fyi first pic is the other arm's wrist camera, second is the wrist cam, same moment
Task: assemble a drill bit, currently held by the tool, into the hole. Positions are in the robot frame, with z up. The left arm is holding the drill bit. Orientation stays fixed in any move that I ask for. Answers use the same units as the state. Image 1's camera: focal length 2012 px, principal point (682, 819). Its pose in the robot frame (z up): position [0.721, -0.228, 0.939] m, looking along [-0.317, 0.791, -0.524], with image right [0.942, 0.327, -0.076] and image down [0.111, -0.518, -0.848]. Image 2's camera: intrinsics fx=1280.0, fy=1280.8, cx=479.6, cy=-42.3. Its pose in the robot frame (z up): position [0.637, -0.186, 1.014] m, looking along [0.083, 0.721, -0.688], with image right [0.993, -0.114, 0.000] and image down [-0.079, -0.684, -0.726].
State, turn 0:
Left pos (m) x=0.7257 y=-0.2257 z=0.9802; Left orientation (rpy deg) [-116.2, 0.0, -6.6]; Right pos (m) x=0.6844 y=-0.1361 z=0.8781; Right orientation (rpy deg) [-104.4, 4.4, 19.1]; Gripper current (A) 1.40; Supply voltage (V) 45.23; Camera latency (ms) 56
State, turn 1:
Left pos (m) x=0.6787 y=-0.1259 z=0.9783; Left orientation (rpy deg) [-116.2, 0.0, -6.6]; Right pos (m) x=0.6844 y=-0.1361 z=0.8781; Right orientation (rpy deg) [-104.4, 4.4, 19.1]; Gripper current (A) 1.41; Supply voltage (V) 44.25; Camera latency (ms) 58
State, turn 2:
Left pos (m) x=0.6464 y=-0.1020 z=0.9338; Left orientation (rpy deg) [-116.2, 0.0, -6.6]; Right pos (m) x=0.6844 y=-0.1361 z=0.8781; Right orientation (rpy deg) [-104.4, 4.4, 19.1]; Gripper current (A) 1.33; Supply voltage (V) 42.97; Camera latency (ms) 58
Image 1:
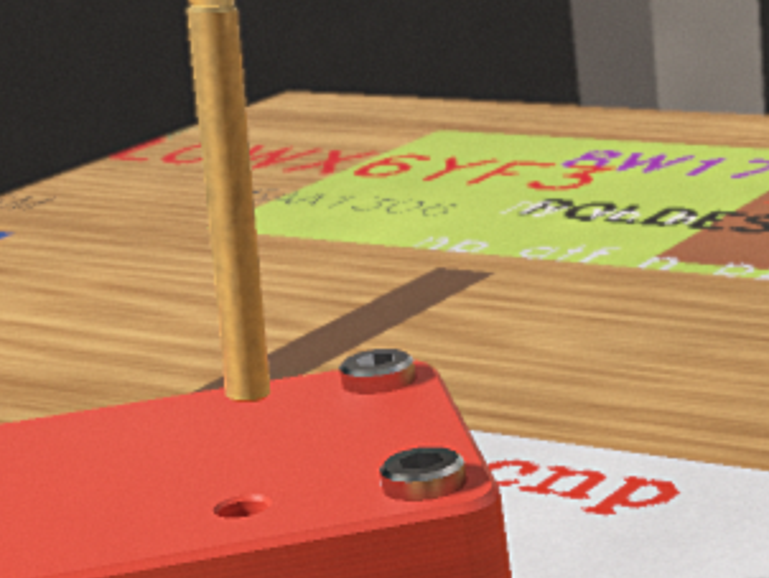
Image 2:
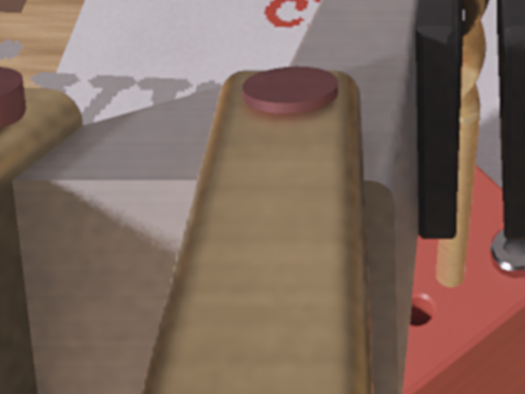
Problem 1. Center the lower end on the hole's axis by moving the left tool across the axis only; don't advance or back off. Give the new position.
x=0.6426 y=-0.0999 z=0.9338

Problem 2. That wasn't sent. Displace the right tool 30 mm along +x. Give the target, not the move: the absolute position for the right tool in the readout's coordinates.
x=0.7144 y=-0.1361 z=0.8781

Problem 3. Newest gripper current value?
1.33 A
